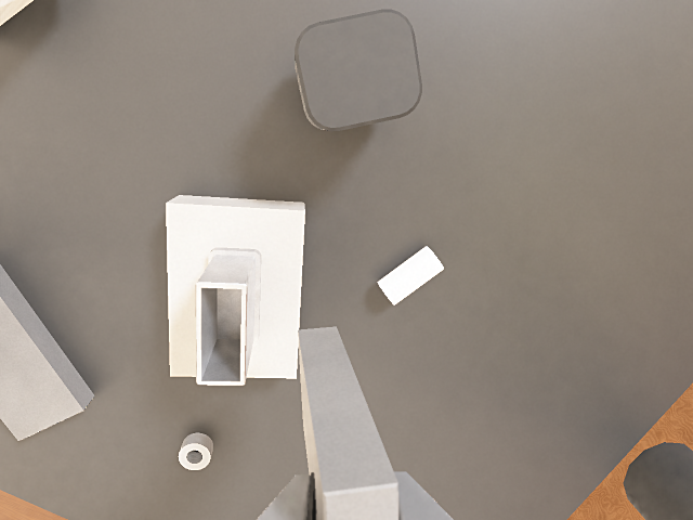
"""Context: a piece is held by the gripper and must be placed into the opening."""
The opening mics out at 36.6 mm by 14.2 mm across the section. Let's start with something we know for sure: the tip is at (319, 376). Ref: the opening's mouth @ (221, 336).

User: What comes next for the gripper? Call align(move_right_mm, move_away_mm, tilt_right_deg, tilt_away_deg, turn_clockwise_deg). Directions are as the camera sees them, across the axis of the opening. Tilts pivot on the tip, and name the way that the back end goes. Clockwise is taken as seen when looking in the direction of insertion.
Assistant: align(-36.2, -5.8, -2, 4, 6)

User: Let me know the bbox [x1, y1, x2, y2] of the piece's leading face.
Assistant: [298, 327, 338, 423]

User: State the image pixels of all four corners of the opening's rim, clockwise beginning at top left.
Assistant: (200, 287), (241, 289), (240, 381), (201, 381)

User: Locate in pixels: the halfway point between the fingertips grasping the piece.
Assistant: (351, 488)

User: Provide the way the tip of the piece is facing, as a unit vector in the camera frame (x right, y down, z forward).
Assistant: [-0.15, -0.20, 0.97]

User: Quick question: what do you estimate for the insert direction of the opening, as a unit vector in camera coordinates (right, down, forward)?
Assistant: [-0.10, -0.27, 0.96]

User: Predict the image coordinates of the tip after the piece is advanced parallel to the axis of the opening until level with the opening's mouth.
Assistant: (317, 359)

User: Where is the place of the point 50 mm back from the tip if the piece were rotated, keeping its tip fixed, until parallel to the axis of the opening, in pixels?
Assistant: (328, 474)
